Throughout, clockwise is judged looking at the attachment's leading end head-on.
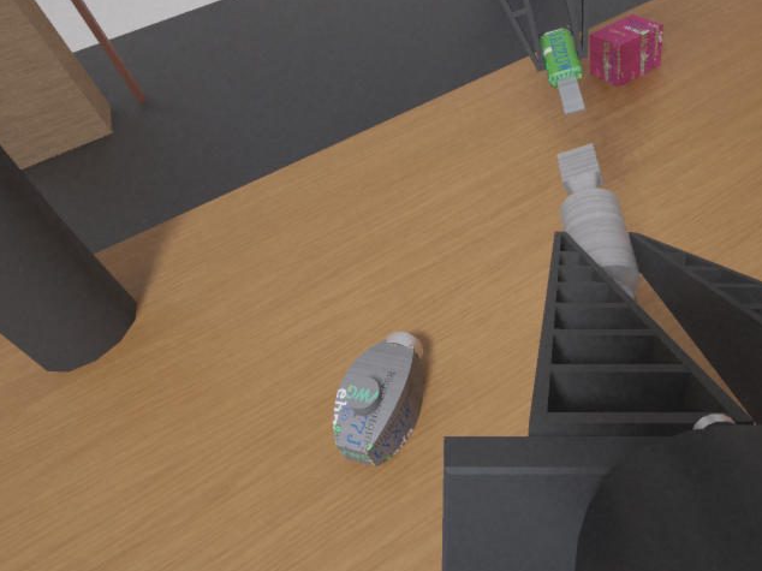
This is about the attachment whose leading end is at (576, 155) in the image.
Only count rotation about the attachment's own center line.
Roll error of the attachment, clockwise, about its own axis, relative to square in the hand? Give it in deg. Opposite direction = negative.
26
